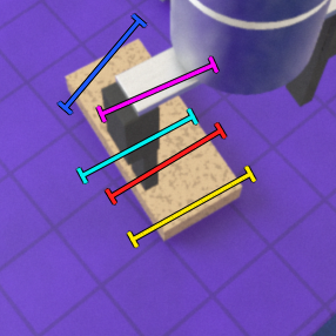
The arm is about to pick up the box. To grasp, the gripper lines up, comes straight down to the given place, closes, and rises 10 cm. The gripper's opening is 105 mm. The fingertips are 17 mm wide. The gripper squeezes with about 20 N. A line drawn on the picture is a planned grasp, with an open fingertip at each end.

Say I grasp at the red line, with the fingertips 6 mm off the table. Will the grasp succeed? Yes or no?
Yes
